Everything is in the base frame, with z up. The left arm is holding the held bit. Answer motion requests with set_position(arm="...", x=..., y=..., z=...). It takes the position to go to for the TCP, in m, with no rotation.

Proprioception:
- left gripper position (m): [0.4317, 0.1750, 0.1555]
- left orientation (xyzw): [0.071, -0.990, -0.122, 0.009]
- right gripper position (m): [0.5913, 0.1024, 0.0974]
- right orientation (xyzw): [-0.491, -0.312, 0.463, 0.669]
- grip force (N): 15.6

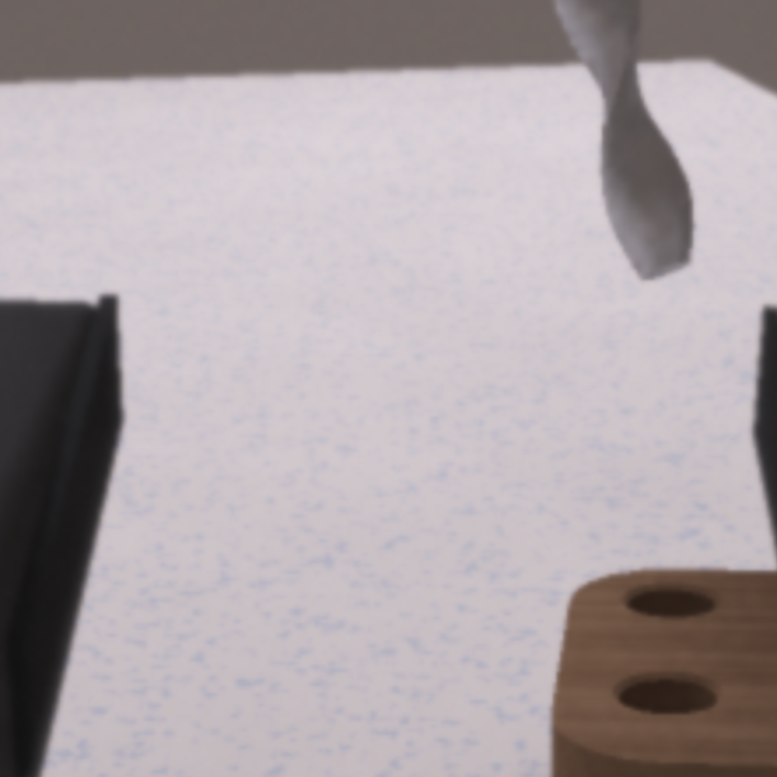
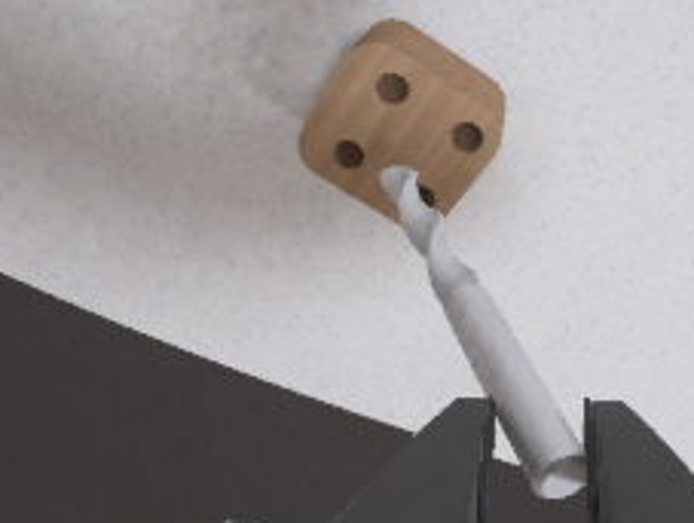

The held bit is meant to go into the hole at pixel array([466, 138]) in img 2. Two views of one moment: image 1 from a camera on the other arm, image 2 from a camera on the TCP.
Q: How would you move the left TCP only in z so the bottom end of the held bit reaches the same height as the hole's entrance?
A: set_position(arm="left", x=0.4317, y=0.1750, z=0.1114)
